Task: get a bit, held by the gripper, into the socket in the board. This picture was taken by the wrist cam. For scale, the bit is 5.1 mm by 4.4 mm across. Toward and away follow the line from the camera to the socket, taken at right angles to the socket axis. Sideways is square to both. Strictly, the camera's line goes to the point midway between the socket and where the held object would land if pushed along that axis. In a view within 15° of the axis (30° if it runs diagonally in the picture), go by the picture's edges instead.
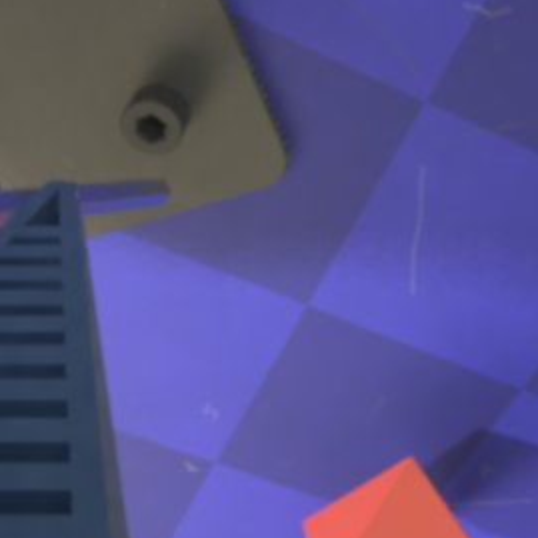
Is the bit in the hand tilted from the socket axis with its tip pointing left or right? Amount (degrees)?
27 degrees right
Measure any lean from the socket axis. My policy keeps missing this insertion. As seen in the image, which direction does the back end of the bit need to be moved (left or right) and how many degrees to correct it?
Right, 27 degrees
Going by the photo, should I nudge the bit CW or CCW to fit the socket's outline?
Nudge it 18° CCW.
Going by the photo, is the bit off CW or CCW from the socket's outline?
It's off 18° CW.
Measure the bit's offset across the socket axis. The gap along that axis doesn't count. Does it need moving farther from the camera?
No.
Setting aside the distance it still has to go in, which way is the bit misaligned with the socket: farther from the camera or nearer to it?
Farther
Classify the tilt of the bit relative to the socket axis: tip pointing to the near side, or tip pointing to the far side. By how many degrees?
17 degrees to the far side
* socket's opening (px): (151, 128)
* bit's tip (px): (159, 191)
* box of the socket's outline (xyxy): [137, 115, 165, 141]
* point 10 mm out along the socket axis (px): (137, 155)
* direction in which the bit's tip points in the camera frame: [0.27, -0.01, 0.96]
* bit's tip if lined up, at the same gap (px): (137, 154)
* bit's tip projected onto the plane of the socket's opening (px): (171, 164)
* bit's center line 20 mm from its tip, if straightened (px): (128, 259)
